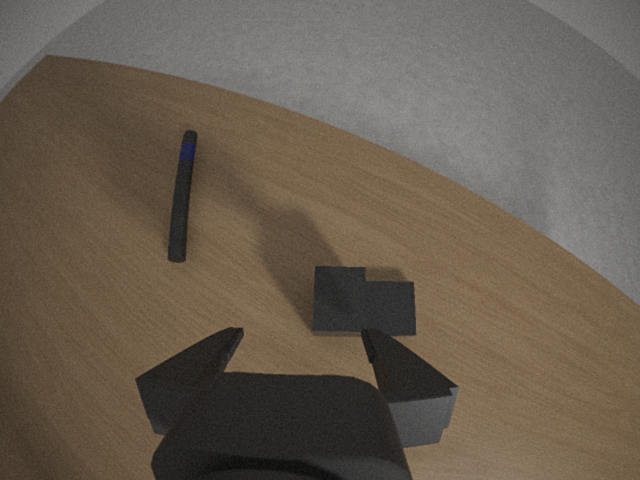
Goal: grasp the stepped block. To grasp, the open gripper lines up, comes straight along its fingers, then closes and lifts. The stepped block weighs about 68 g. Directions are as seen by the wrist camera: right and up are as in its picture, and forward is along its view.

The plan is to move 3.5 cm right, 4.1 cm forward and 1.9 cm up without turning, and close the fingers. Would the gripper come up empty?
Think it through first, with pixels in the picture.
Open fingertips: (307, 288) and (402, 287)
Their height above the table: 2.4 cm
Way in: clear.
The fingers overlap it by 2.3 cm from their tips.
Width at the pads: 3.2 cm
Once gripped, the pads press on it head-on.
Weight: about 68 g
Center of mass: (349, 305)
The pads can hold that.
Answer: No.
